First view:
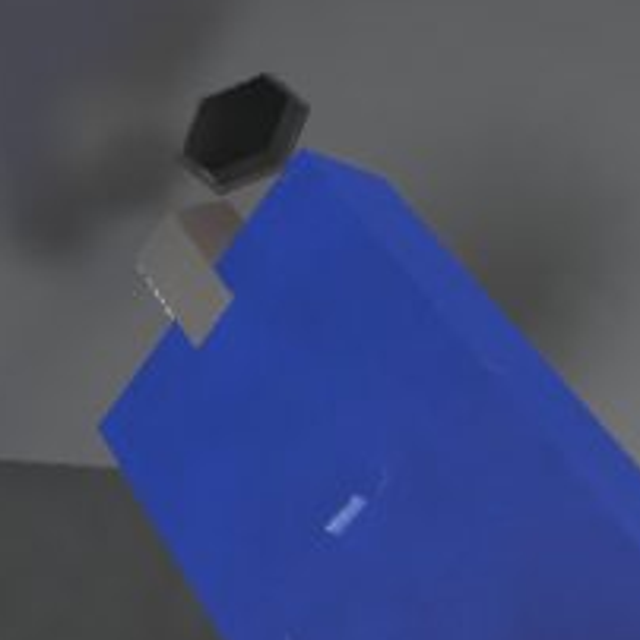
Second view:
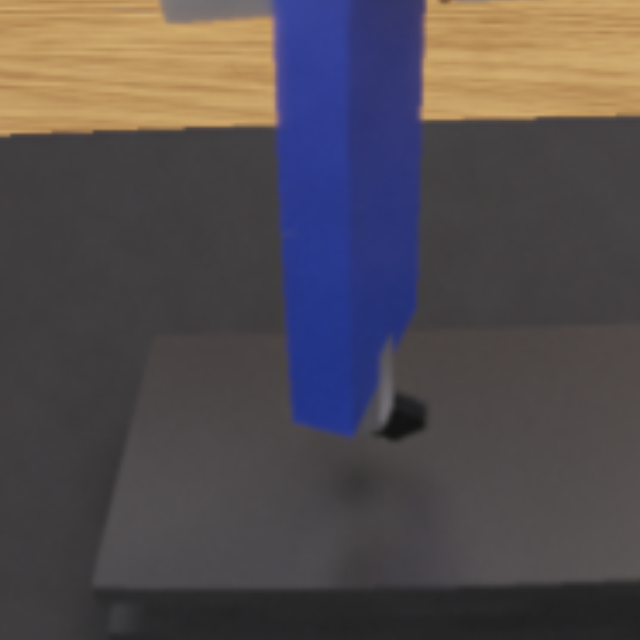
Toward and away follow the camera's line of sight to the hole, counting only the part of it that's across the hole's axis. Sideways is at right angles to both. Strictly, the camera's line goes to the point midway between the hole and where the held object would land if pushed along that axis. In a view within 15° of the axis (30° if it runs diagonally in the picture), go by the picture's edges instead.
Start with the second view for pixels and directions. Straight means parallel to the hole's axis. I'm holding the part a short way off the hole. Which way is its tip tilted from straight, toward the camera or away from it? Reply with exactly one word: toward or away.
away

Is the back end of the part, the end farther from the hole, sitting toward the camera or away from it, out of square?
Toward the camera

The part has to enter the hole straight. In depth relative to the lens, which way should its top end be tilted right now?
Away from the lens

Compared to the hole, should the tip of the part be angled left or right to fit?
Right.

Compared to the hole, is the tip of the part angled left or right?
Left.

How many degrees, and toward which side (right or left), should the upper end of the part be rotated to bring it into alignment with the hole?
4° to the left

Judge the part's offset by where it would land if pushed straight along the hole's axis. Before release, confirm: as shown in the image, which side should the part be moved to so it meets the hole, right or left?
Right

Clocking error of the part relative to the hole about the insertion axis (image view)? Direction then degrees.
CW 16 deg

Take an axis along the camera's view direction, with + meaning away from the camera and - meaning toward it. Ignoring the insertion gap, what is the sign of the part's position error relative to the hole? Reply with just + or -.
-
